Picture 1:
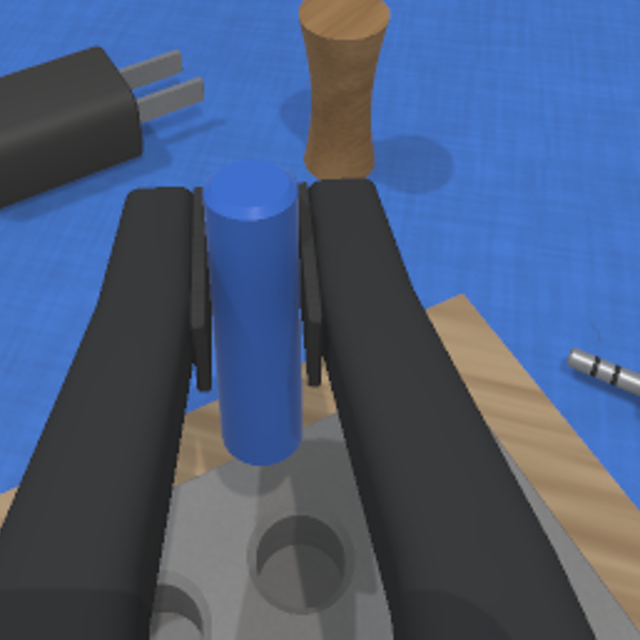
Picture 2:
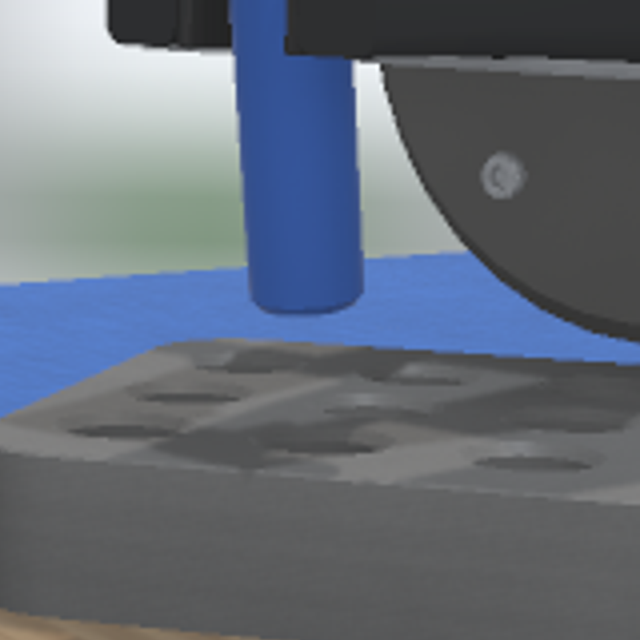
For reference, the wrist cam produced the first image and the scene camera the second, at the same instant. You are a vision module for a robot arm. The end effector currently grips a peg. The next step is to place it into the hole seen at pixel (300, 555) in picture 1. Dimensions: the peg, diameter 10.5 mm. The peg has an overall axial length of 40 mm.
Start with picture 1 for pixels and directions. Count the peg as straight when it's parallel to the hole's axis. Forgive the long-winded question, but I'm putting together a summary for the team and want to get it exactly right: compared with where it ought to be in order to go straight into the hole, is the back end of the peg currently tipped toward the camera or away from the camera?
Away
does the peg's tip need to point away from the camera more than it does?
yes
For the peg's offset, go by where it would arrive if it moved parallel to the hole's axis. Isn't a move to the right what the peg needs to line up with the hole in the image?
Yes
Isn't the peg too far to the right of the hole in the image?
No
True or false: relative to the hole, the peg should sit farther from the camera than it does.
False
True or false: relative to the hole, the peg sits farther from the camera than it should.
True
